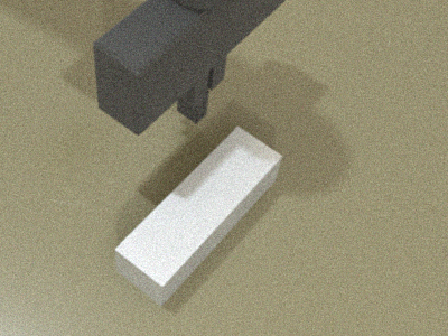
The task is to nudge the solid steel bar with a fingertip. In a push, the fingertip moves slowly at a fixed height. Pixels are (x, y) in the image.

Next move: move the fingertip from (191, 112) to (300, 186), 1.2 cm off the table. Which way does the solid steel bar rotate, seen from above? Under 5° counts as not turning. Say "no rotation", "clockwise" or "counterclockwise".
clockwise

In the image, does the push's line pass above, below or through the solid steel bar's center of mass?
Above it
